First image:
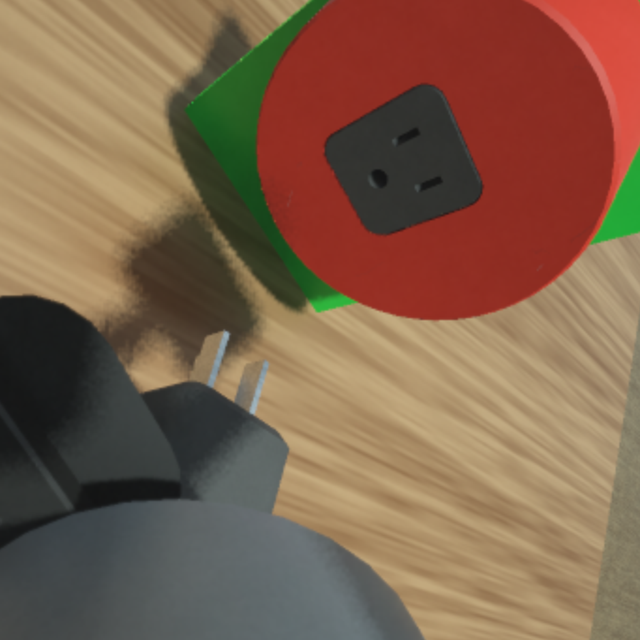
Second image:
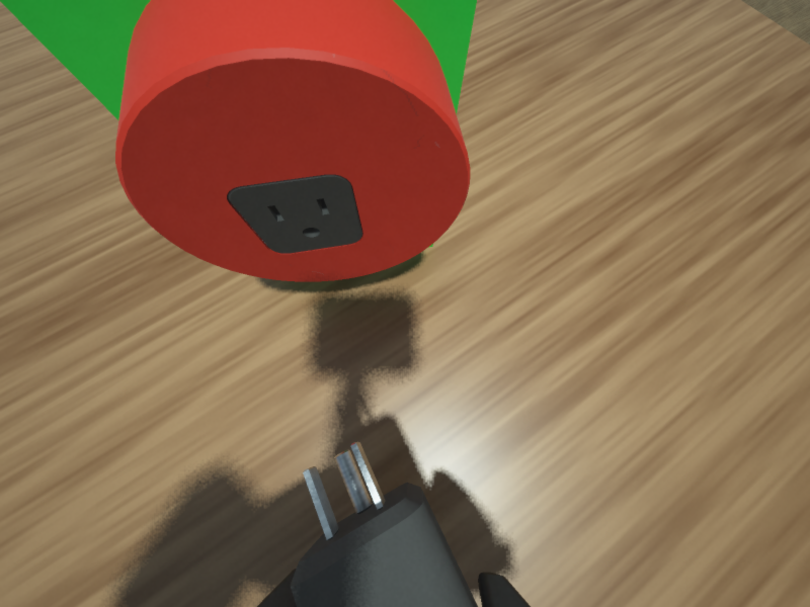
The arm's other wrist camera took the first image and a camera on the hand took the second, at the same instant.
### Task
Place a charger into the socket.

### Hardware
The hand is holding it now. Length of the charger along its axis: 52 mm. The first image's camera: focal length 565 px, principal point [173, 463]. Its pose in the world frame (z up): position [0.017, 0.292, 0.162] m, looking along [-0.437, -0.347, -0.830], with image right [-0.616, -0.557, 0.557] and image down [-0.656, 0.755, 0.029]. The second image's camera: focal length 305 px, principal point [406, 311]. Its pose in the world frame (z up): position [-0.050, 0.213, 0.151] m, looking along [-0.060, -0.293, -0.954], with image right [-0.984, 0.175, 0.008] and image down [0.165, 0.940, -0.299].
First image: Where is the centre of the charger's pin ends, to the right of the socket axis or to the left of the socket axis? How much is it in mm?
7 mm left

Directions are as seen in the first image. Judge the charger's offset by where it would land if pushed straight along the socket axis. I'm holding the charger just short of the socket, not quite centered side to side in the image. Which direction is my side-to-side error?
Leftward.

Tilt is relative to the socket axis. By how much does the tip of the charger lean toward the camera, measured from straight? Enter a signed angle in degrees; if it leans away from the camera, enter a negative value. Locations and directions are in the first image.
4.0°

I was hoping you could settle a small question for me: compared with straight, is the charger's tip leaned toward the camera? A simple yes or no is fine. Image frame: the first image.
Yes

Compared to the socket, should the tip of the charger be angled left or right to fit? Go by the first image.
Right.

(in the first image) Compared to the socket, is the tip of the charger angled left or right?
Left.

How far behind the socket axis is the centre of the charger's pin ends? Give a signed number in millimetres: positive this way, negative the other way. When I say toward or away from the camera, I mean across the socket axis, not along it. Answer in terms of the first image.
+13

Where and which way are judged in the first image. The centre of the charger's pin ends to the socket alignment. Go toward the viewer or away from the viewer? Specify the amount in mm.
13 mm toward

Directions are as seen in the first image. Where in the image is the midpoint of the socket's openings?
[398, 169]

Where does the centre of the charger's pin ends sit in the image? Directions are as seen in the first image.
[222, 353]

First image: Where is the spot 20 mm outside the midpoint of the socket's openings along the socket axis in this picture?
[362, 218]

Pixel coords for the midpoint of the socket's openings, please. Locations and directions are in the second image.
[305, 221]

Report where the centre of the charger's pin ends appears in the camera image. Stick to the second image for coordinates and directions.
[337, 454]

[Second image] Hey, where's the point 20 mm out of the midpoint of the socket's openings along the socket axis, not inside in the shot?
[311, 284]

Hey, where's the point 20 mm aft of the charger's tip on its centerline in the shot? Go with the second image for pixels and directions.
[368, 532]

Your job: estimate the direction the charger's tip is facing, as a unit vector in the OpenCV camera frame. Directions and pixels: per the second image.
[-0.47, -0.82, 0.34]

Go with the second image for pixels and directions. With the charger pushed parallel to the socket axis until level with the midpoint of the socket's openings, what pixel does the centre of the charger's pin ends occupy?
[316, 247]

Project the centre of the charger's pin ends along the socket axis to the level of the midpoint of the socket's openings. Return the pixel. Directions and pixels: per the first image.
[348, 188]
